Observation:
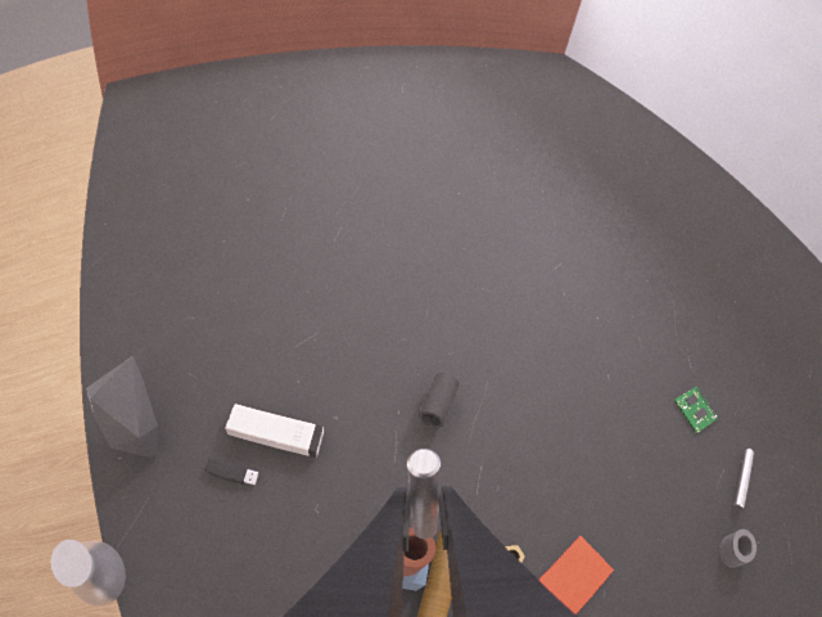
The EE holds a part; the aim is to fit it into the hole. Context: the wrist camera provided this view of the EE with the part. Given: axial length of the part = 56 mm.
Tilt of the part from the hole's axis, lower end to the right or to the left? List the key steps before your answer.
Lower end at (425, 528)
50 mm back along its center line: (423, 470)
If it were straight, that would be at (456, 488)
The difference has a component of 31.5 px to the left
At about 3.45 px/mm, that's 31.5 / 3.45 = 9.1 mm
Its top leans asin(9.1 / 50) = 10° that way, so its lower end points to the right
So: right
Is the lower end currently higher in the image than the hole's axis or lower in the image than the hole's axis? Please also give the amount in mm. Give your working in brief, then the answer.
Lower end at (425, 528), hole at (414, 547)
Gap along the axis ≈ 28.5 mm
Pushed straight in, it lands at (413, 542)
Its miss has a component of 4.6 px toward the top of the picture
Scale that way ≈ 2.18 px/mm
Offset = 4.6 / 2.18 = 2.1 mm
So: higher, 2.1 mm
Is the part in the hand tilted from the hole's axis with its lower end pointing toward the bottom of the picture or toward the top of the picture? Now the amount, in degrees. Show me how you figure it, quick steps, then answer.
Lower end at (425, 528)
50 mm back along its center line: (423, 470)
If it were straight, that would be at (456, 488)
The difference has a component of 18.1 px toward the top of the picture
At about 3.25 px/mm, that's 18.1 / 3.25 = 5.6 mm
Its top leans asin(5.6 / 50) = 6° that way, so its lower end points toward the bottom of the picture
So: down, 6°
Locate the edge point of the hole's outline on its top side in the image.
(414, 535)
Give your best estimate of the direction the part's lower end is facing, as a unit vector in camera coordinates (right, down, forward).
[0.03, 0.73, 0.68]
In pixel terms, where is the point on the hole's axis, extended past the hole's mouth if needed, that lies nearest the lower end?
(426, 533)
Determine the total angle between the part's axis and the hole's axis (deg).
12°
